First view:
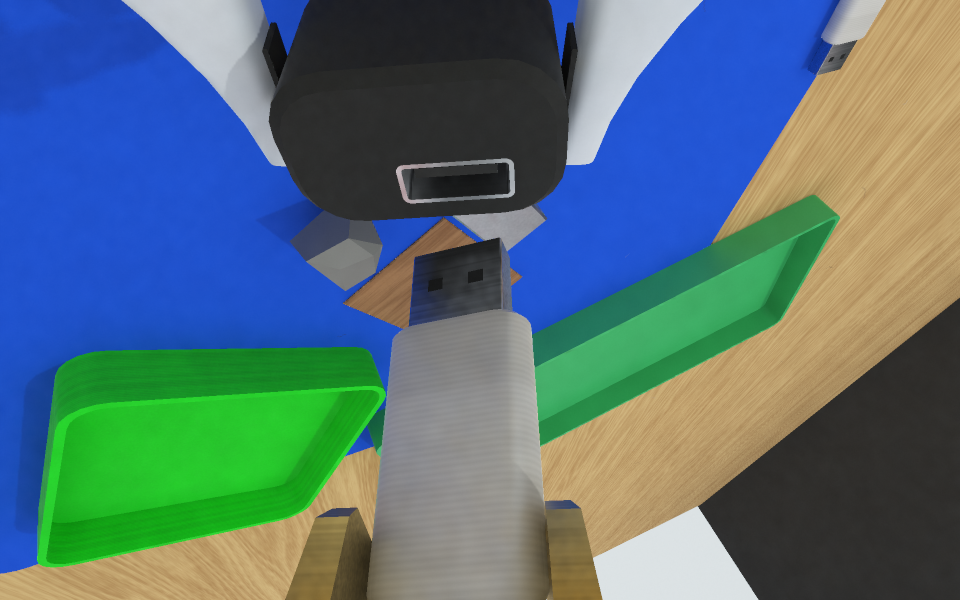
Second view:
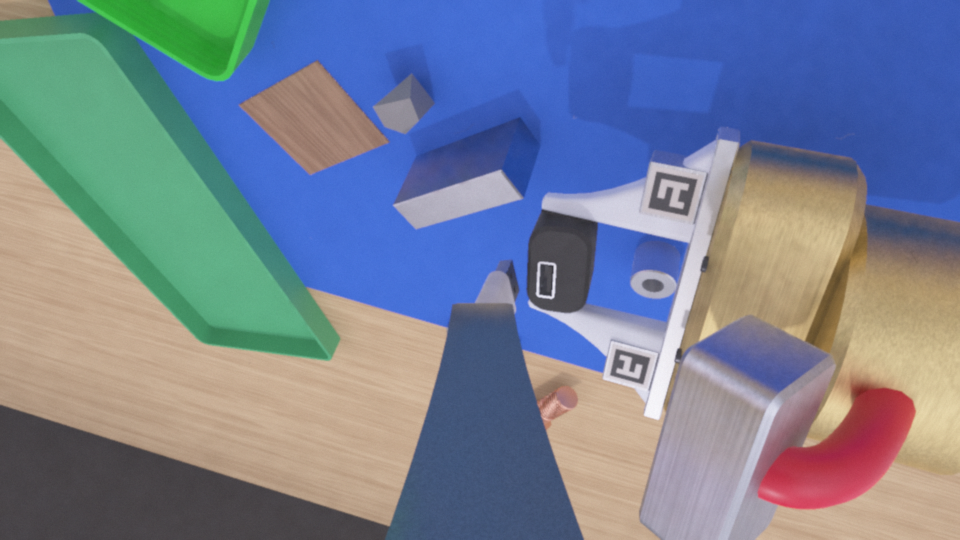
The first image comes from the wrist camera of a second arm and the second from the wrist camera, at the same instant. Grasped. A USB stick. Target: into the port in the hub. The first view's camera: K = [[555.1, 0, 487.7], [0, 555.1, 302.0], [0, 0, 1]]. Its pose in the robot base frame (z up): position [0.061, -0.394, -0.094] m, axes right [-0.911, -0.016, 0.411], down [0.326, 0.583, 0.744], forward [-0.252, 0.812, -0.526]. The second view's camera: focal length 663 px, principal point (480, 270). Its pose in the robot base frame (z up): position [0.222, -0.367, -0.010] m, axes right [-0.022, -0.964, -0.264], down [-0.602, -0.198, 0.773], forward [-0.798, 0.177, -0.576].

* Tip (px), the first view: (462, 256)
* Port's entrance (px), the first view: (456, 181)
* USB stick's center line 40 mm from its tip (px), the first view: (456, 593)
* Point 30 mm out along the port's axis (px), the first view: (450, 424)
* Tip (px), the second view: (509, 275)
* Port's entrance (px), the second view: (546, 280)
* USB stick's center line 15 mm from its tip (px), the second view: (500, 298)
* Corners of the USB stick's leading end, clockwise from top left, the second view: (499, 260), (512, 259), (520, 290), (507, 291)
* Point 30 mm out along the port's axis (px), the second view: (529, 329)
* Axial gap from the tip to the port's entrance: 1 mm
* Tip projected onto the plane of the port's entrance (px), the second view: (510, 273)
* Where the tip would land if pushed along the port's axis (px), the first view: (462, 250)

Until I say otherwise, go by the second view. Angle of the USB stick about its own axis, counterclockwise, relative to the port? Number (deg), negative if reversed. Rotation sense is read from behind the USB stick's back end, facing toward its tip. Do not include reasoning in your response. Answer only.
14

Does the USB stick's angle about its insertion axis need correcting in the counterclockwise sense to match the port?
No.

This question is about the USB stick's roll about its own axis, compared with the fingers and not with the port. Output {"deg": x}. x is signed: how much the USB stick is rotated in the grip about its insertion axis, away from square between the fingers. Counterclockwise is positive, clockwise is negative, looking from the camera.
{"deg": 14}

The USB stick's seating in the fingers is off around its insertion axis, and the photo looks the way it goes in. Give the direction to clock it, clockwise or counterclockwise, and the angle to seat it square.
clockwise, 14°

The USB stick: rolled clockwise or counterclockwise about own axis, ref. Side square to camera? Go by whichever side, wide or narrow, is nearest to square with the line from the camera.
Counterclockwise

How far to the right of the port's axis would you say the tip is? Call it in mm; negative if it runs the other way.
-12

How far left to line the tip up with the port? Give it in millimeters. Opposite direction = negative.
-12

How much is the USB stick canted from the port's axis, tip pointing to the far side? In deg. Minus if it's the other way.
0

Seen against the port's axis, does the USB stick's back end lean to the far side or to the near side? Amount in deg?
0°
